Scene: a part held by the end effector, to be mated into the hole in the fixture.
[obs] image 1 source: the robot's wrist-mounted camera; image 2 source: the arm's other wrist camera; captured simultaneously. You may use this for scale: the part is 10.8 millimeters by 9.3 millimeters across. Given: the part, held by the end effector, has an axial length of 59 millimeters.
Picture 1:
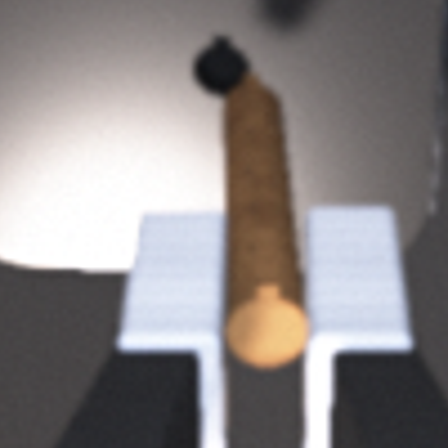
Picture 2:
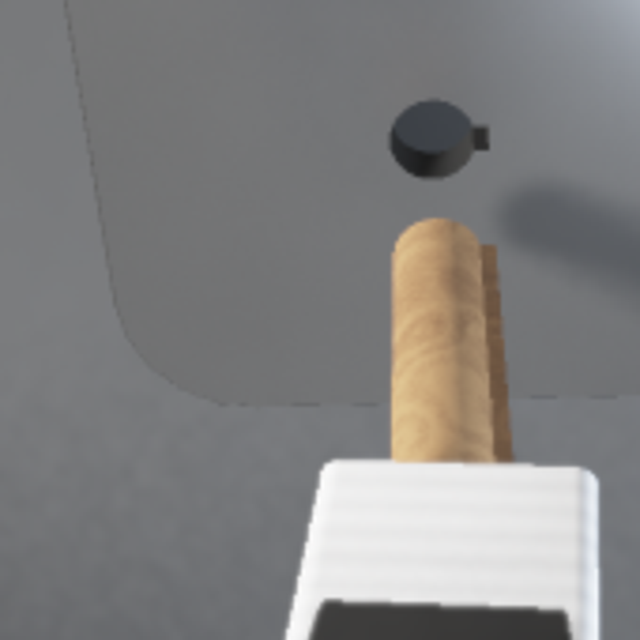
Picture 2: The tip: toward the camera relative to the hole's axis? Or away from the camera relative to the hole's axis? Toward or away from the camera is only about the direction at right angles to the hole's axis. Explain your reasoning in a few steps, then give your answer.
Picture 2: tip at (437,255), hole at (432,140)
Picture 1: tip at (252,110), hole at (221,70)
Let g be the gap along the axis, d the offset away from picture 2's camera, and s the offset to the right in picture 2
s ≈ 0.3 mm
In picture 2 it looks 12.1 mm out along the axis: 0.41 g + 0.91 d = 12.1
In picture 1 it looks 4.9 mm out along the axis: 0.41 g - 0.2 d - 0.89 s = 4.9
Solving: g = 15.6 mm, d = 6.2 mm
Final answer: Away

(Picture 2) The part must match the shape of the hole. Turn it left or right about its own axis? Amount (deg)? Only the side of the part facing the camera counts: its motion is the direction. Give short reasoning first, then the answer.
Across its tip, its midline runs from (387,257) to (488,253)
Matched to the hole, that would run from (387,257) to (488,253)
So it's rolled about 0°
Final answer: 0°

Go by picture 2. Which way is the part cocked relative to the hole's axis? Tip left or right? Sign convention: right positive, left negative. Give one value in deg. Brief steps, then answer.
Tip at (437,255)
30 mm back along its center line: (442,444)
If it were straight, that would be at (441,416)
The difference has a component of 0.4 px right
At about 11.17 px/mm, that's 0.4 / 11.17 = 0.0 mm
Its rear end leans asin(0.0 / 30) = 0° that way
Final answer: 0

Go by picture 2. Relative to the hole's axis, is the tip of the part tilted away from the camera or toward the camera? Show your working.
Tip at (437,255)
30 mm back along its center line: (442,444)
If it were straight, that would be at (441,416)
The difference has a component of 29.2 px away from the camera
At about 9.16 px/mm, that's 29.2 / 9.16 = 3.2 mm
Its rear end leans asin(3.2 / 30) = 6° that way, so its tip points toward the camera
Final answer: Toward
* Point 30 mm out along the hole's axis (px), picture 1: (201,153)
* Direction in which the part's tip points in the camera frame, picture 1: [-0.04, -0.50, 0.86]
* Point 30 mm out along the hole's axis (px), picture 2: (435,269)
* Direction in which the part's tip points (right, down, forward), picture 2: [0.01, -0.60, 0.80]
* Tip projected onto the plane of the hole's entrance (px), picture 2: (436,190)
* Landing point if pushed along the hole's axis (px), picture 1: (260,70)
